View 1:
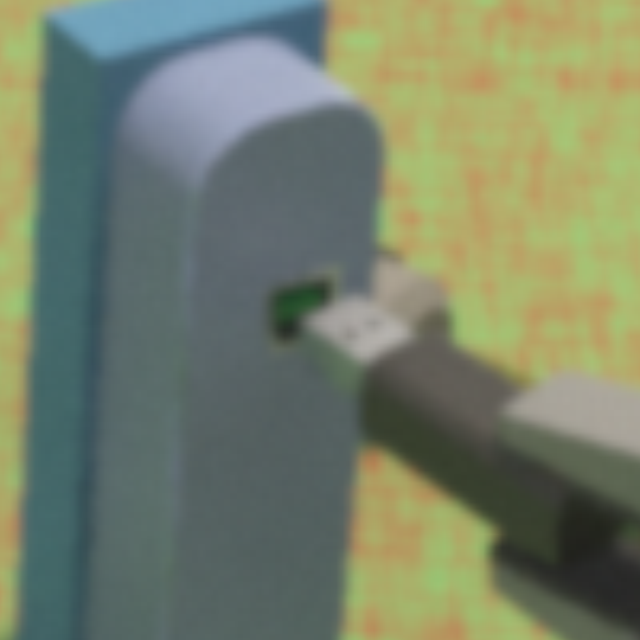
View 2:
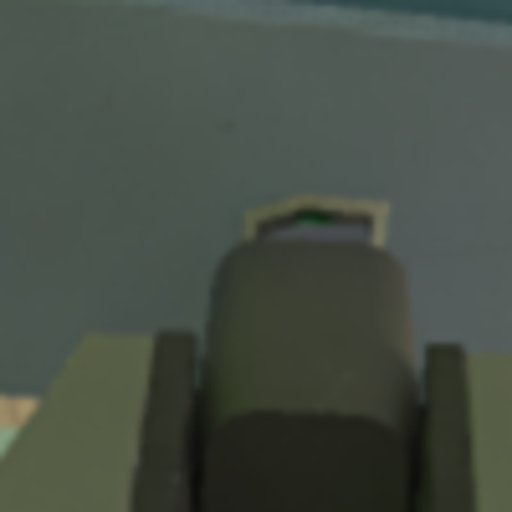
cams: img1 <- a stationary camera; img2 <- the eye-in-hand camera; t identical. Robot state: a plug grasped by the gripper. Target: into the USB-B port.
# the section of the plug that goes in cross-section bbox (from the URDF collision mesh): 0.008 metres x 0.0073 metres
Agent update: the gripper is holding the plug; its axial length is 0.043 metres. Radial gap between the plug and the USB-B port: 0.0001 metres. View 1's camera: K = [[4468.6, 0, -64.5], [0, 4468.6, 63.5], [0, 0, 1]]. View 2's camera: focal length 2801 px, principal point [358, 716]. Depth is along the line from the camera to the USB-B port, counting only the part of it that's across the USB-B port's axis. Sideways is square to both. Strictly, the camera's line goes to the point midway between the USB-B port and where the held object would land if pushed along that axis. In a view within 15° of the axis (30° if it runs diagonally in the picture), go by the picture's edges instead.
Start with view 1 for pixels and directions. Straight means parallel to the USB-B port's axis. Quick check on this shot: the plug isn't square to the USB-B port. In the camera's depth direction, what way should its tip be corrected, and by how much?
Away from the camera, 4.0°

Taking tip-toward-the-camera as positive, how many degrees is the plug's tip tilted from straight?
4.0 degrees

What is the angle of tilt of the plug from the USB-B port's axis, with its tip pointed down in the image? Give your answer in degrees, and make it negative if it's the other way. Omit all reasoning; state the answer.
3.9

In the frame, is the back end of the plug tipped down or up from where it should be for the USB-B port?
up

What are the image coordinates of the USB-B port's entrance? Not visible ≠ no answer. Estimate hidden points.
[301, 311]

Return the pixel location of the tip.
[327, 333]

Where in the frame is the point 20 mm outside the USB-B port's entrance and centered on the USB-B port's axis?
[406, 398]

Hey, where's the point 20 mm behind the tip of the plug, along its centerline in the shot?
[448, 416]

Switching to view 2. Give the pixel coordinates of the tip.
[310, 285]

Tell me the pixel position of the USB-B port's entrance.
[310, 272]

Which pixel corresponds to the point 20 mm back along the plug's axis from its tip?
[307, 378]

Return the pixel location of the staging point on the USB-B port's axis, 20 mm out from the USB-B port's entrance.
[312, 328]

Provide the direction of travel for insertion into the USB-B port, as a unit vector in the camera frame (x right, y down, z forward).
[-0.02, -0.31, 0.95]

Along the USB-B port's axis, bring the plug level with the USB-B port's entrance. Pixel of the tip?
[310, 272]

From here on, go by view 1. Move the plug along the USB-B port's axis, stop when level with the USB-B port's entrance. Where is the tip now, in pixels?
[301, 311]

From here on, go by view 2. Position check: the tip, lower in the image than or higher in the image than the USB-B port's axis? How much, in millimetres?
0.0 mm

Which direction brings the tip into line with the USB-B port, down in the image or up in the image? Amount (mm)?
0.0 mm
